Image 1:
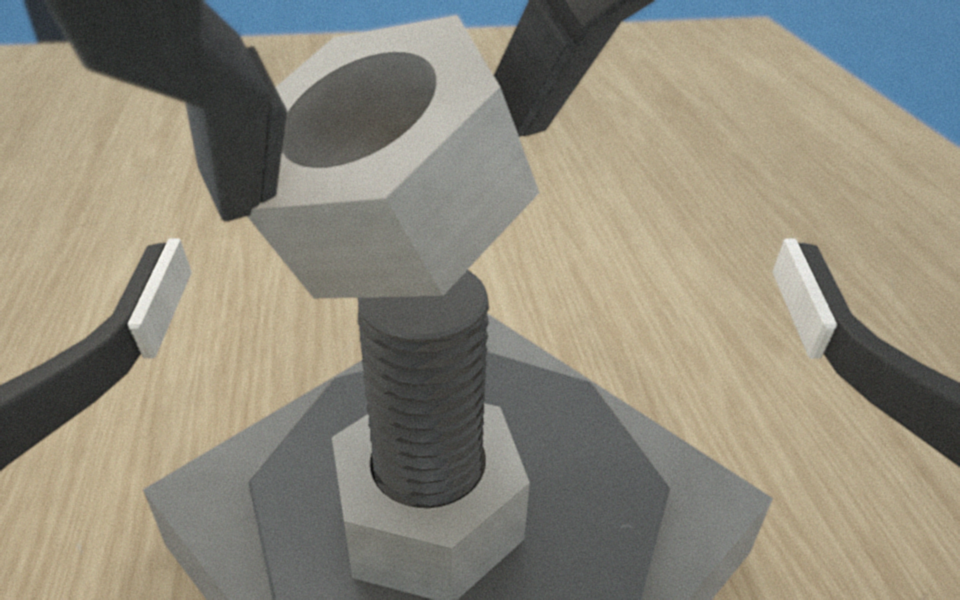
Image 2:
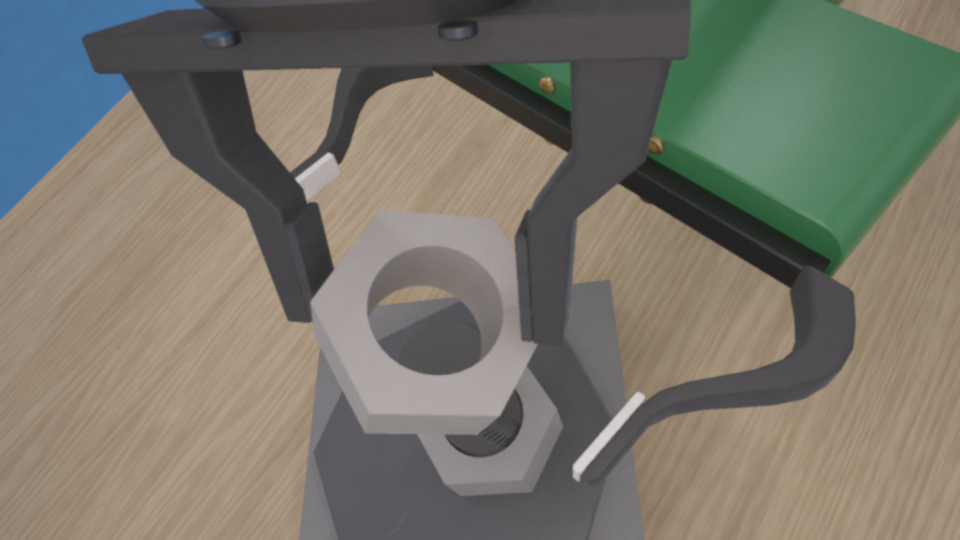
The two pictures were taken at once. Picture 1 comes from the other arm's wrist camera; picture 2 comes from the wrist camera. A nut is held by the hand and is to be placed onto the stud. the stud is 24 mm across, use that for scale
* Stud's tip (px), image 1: (422,293)
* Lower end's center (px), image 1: (411,204)
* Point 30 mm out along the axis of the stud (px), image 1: (418,138)
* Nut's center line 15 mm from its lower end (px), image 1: (372,135)
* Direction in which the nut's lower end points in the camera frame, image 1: [0.32, 0.60, 0.73]
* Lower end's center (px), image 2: (423,340)
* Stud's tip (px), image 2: (443,362)
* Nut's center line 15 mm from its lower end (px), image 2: (432,317)
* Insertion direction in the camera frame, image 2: [0.20, 0.47, 0.86]
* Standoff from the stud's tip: 18 mm
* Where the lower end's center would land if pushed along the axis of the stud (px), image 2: (444,369)
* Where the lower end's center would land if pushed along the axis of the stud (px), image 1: (414,290)
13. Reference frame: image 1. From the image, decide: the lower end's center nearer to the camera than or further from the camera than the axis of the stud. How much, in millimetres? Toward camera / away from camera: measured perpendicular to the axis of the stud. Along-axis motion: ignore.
1 mm further
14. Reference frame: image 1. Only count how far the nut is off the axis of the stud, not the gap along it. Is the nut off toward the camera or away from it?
away
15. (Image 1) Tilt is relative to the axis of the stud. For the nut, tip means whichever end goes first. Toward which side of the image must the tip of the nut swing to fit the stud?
Left
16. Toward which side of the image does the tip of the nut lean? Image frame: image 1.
Right
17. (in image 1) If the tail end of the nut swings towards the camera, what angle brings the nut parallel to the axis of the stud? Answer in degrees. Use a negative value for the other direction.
-11.1
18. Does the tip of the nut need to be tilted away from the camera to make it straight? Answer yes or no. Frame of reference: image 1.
no
